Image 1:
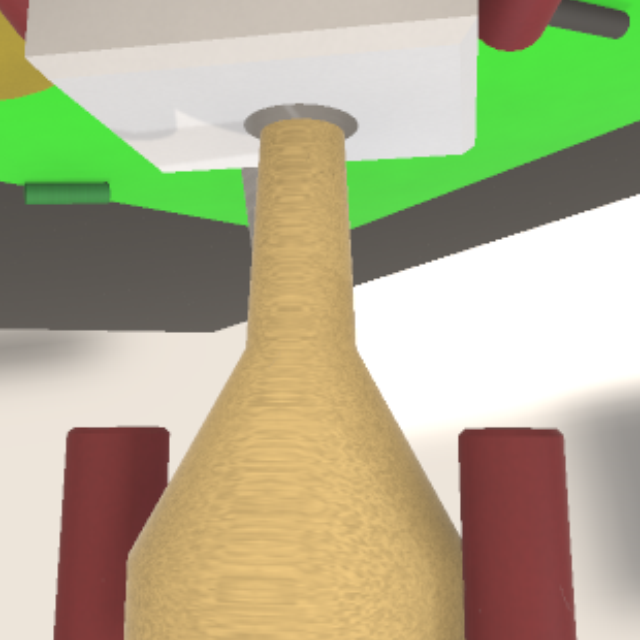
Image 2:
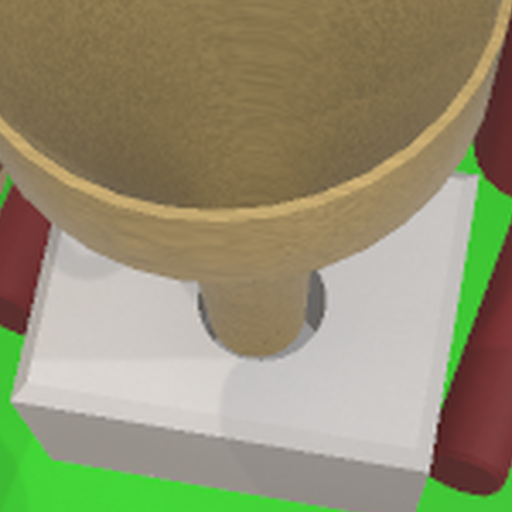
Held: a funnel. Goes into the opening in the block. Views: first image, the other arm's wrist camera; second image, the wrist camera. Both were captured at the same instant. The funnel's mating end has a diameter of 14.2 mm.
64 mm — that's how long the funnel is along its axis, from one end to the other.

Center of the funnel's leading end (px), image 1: [302, 134]
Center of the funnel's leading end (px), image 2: [257, 311]
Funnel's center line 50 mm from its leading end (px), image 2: [234, 64]
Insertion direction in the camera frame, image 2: [0.03, 0.20, 0.98]
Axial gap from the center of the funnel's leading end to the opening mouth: 0 mm
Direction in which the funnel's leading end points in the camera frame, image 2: [0.03, 0.20, 0.98]
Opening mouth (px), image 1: [301, 126]
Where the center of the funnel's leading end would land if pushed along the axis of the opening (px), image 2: [257, 313]
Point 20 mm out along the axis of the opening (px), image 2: [255, 222]
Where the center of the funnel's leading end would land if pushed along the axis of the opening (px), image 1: [302, 131]
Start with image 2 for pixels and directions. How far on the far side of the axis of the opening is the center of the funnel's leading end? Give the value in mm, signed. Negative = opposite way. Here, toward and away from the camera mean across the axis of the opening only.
-2
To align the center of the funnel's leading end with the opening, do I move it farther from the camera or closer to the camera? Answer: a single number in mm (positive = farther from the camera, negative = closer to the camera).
2
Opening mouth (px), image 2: [261, 300]
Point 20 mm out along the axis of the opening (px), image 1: [300, 273]
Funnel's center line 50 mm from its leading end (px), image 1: [300, 519]
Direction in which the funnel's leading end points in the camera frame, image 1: [0.00, -0.98, 0.20]
